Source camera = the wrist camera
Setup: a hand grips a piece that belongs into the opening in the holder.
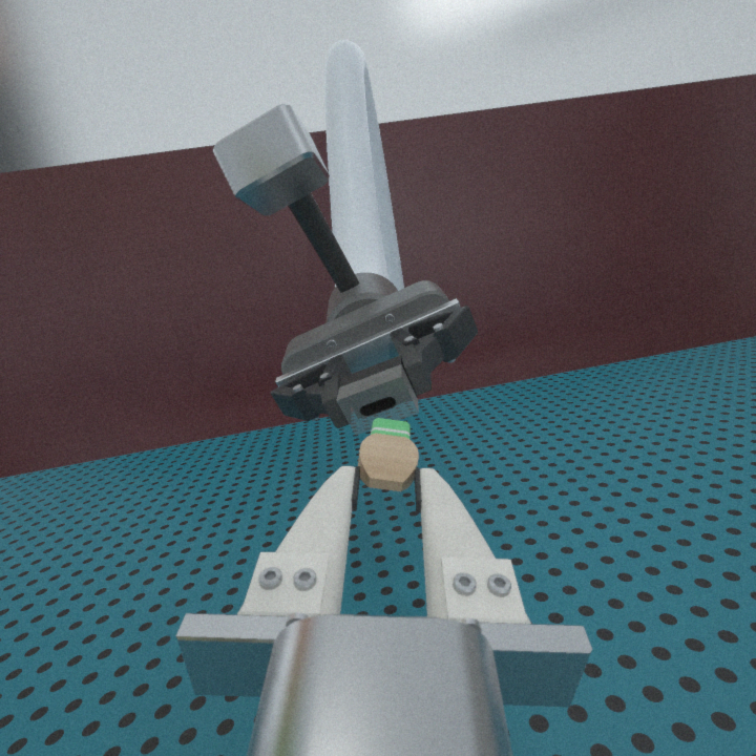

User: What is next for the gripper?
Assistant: Swing the piece's rear end 3° right, pivoting on its tip. Turn it 30° counterclockwise, as seen from its rear end. Move the piece 6.1 mm left and 2.9 mm to the far side. Then guide it straight in.
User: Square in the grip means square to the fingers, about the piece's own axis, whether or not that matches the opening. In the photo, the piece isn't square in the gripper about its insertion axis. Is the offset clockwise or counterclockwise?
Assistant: Clockwise
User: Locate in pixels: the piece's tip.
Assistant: x=391, y=424
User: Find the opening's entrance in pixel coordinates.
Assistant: x=377, y=407
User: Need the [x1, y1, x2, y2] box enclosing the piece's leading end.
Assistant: [373, 418, 409, 429]
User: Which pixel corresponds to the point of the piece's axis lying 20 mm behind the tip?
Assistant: x=388, y=453
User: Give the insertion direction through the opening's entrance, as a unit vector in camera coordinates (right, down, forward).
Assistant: [0.02, -0.47, 0.88]
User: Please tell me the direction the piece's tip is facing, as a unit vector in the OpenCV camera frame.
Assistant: [0.07, -0.45, 0.89]
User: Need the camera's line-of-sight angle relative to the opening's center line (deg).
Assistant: 31
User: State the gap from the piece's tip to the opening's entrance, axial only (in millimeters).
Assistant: 17.7
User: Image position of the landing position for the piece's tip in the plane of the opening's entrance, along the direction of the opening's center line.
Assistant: x=391, y=401
